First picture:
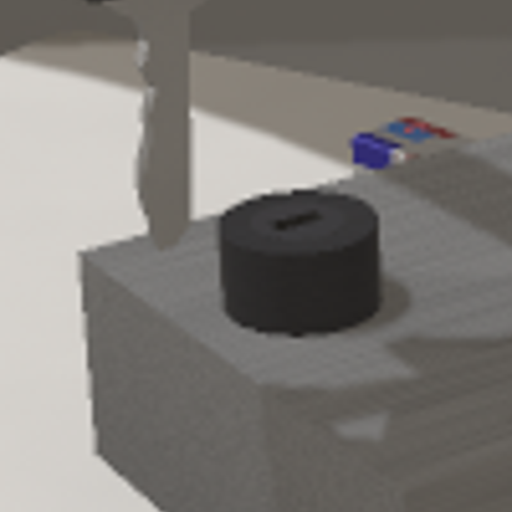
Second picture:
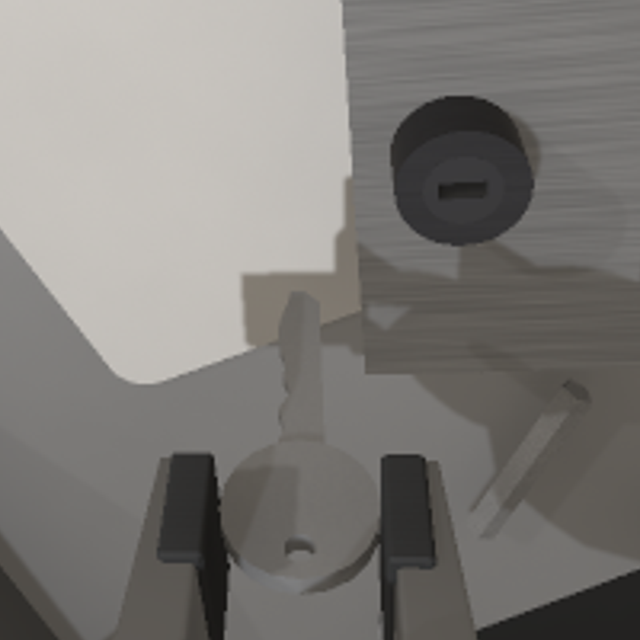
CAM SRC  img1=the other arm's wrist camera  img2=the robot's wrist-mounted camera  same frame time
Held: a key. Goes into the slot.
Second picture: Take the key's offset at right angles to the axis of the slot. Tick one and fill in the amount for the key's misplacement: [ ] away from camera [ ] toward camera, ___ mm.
Away from camera, 13.2 mm
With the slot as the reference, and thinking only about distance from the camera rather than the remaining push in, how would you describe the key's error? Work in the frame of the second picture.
Further from the camera than the target
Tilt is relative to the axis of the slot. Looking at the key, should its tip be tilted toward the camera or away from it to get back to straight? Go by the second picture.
away
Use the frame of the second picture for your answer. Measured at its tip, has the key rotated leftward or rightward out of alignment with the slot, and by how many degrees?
Leftward, 2°
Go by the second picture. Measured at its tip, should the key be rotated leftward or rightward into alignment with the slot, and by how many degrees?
Rightward, 2°
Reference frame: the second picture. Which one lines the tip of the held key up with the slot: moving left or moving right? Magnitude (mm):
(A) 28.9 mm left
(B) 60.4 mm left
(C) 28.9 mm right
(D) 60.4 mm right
C
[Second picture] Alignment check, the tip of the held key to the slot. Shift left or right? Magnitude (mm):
right, 28.9 mm
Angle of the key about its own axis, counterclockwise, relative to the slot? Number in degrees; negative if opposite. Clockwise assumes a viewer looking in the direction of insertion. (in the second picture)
-2
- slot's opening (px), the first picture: (297, 221)
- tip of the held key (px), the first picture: (163, 245)
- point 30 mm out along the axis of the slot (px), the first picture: (285, 20)
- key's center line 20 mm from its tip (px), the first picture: (160, 104)
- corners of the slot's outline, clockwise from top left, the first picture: (267, 224), (315, 210), (327, 217), (278, 231)
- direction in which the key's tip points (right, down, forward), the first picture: [0.04, 0.94, 0.34]
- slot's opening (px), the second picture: (463, 190)
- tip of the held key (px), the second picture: (297, 296)
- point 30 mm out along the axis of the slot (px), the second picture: (488, 305)
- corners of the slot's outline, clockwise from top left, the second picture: (438, 183), (488, 181), (487, 197), (438, 199)
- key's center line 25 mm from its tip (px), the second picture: (298, 410)
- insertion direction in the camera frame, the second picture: [0.09, -0.53, 0.85]
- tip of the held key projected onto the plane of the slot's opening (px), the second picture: (299, 264)
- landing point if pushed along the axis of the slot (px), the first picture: (167, 306)
